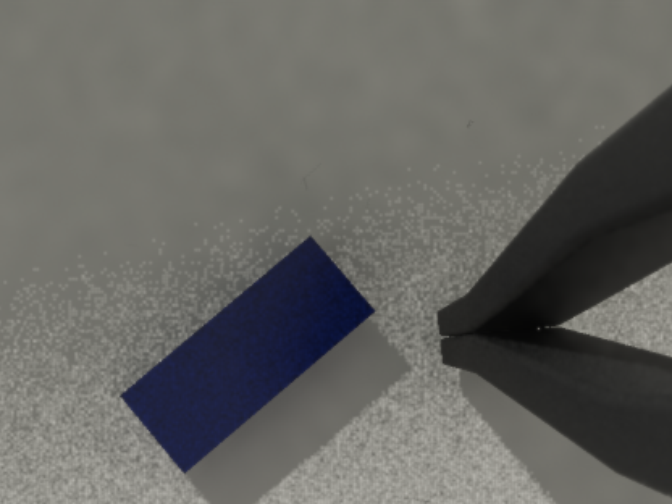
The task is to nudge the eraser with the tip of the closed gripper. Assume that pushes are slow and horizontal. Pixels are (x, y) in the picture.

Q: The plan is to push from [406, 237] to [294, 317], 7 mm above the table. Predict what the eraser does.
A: It slides along with almost no turn.
